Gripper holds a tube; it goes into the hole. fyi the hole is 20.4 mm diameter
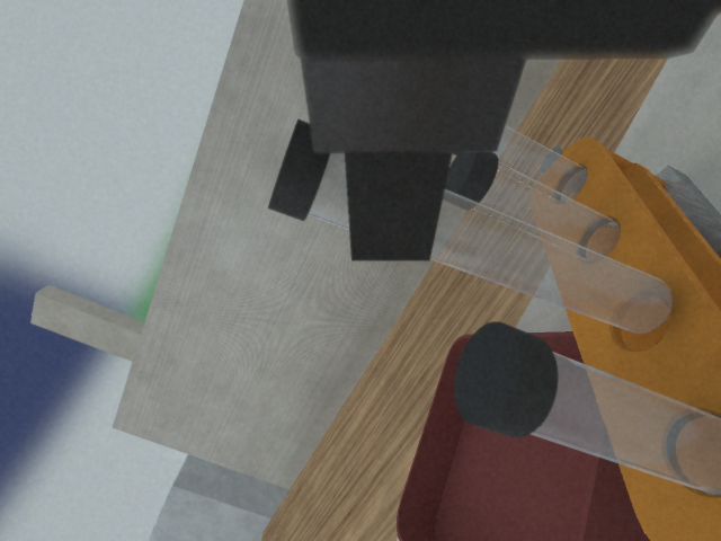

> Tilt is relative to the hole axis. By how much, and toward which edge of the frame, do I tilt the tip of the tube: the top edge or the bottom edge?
2.5° toward the bottom edge
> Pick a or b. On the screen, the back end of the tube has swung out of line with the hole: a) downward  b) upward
a
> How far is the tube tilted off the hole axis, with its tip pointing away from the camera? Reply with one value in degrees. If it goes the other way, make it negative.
2.4
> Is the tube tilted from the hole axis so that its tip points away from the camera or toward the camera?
Away
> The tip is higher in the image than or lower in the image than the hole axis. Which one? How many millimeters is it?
Higher, 6 mm
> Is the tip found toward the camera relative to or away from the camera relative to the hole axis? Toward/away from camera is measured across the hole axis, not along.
Toward
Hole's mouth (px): (637, 320)
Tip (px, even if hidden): (644, 305)
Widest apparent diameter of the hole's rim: 60 px
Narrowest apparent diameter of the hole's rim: 51 px
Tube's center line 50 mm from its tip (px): (523, 258)
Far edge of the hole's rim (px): (615, 310)
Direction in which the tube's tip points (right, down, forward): [0.92, 0.31, 0.25]
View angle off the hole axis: 42.8 degrees
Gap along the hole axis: 3 mm
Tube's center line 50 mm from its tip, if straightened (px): (522, 250)
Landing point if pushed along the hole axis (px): (651, 308)
